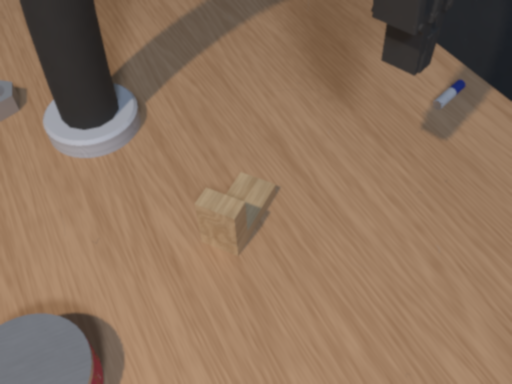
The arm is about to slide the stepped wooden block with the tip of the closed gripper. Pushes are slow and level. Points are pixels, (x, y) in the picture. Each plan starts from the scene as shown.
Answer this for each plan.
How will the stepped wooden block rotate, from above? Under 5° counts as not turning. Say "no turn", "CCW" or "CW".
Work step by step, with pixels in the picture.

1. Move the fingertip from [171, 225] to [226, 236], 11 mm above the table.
Center of mass: [232, 214]
Looking along the push, its line passes 18 mm right of the center of mass.
Pushing on the right turns it counterclockwise.
Answer: CCW

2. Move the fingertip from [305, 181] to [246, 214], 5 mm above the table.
Center of mass: [232, 214]
Looking along the push, its line passes 1 mm right of the center of mass.
The fingertip meets that side 60° from head-on, so it slides along it, and the force ends up right of the center of mass.
That turns it counterclockwise.
Answer: CCW

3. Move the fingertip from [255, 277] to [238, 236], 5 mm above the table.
Center of mass: [232, 214]
The line of the push goes through the center of mass.
The fingertip meets that side 44° from head-on, so it slides along it, and the force ends up left of the center of mass.
That turns it clockwise.
Answer: CW

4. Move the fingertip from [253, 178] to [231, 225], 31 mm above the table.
Center of mass: [232, 214]
Looking along the push, its line passes 7 mm left of the center of mass.
Pushing on the left turns it clockwise.
Answer: CW

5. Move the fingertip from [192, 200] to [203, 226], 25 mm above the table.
Center of mass: [232, 214]
Looking along the push, its line passes 26 mm right of the center of mass.
Pushing on the right turns it counterclockwise.
Answer: CCW
